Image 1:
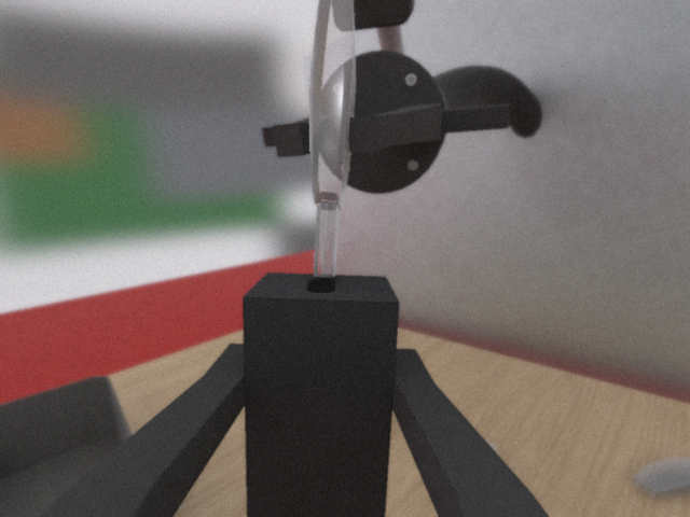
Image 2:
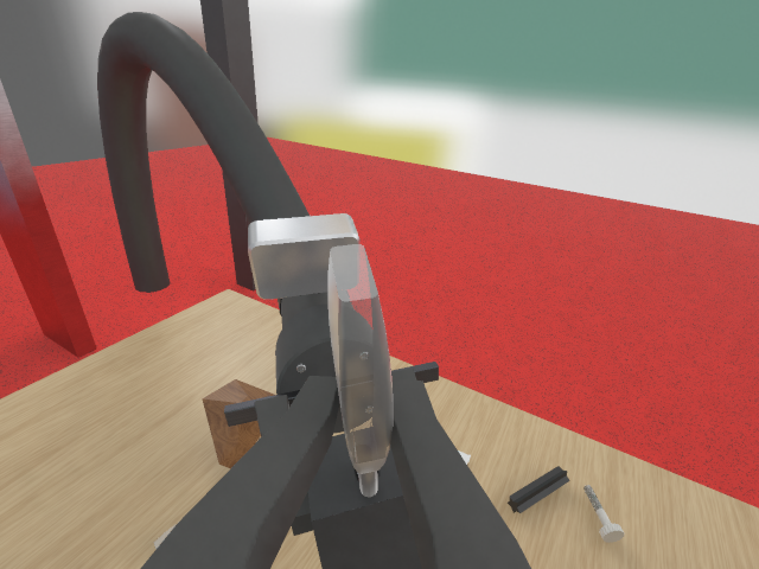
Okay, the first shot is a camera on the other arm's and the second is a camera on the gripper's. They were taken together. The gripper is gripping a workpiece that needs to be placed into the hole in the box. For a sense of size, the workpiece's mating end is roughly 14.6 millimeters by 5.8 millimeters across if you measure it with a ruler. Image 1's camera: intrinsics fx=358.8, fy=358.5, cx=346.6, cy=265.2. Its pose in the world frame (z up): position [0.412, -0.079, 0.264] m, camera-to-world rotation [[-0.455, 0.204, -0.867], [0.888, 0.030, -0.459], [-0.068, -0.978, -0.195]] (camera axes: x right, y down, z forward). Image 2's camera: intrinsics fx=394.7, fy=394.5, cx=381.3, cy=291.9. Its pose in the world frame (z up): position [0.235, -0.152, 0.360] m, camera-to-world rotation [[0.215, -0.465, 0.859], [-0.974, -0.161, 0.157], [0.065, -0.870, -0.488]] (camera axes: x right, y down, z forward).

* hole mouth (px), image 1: (321, 285)
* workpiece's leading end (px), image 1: (324, 276)
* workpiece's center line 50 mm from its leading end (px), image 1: (333, 113)
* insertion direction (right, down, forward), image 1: [-0.04, 0.98, 0.19]
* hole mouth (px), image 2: (364, 462)
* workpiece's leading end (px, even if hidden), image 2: (366, 475)
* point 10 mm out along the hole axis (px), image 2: (363, 444)
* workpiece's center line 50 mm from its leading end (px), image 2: (360, 389)
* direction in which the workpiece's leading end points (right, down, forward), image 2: [0.01, 0.75, 0.66]
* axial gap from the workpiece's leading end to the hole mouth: 1 mm
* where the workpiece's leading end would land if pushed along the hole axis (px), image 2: (367, 478)
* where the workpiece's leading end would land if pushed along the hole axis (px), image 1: (324, 280)

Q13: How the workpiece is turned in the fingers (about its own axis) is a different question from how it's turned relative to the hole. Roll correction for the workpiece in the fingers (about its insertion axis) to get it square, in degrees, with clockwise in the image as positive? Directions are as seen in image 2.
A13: 14°

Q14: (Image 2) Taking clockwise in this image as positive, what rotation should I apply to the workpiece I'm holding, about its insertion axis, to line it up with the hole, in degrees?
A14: -4°

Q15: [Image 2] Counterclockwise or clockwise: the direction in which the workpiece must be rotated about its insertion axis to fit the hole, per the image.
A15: counterclockwise

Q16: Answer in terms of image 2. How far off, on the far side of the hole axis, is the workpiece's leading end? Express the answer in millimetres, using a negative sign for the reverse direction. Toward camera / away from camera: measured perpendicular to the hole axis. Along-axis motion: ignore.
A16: -6

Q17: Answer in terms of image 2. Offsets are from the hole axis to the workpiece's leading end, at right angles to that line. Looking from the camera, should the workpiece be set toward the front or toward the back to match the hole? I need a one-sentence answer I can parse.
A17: It should be set toward the back.

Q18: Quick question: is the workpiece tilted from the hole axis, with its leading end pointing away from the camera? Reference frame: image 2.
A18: yes

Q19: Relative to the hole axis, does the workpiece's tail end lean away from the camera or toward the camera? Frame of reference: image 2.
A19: toward

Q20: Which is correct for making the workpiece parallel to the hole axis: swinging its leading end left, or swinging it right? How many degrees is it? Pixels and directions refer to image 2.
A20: 0 degrees

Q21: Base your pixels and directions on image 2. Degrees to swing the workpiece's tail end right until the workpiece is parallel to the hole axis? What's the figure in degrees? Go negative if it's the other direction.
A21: 0
